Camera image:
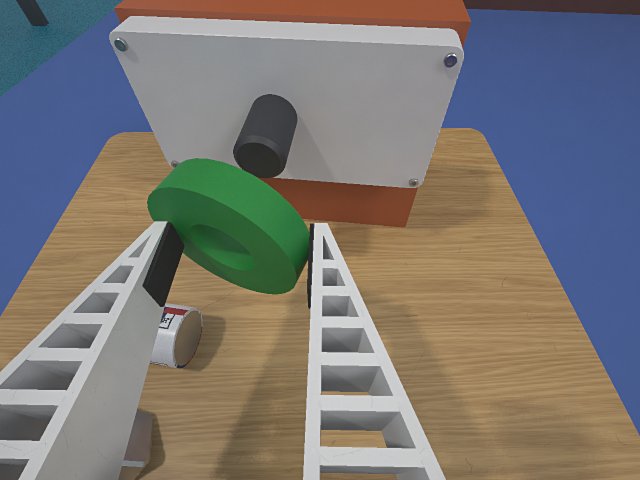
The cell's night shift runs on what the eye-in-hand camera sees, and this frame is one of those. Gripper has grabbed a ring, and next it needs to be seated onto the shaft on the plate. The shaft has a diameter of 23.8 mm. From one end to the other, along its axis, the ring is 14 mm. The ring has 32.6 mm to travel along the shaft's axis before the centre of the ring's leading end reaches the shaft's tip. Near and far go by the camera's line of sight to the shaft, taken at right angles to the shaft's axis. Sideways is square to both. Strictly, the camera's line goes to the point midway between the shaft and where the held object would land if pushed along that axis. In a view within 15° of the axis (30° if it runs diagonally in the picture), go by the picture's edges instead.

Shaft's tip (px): [258, 161]
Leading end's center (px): [241, 220]
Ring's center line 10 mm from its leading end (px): [228, 240]
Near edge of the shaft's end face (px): [264, 144]
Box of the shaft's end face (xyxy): [236, 142, 280, 178]
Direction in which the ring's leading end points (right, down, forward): [0.38, -0.76, 0.53]
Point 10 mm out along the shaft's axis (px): [253, 176]
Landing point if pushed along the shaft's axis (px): [260, 165]
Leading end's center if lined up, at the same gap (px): [239, 216]

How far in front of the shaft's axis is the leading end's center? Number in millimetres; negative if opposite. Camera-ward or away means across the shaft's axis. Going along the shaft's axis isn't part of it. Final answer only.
-1.8

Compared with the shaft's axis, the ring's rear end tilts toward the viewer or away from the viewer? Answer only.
Away

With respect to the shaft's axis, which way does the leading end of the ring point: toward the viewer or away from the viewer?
Toward

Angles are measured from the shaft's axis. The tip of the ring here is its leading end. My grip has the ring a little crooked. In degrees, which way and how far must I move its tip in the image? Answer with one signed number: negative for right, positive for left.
13.6°

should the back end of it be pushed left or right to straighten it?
right

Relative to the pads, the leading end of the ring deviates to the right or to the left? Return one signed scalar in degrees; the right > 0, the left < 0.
21.2
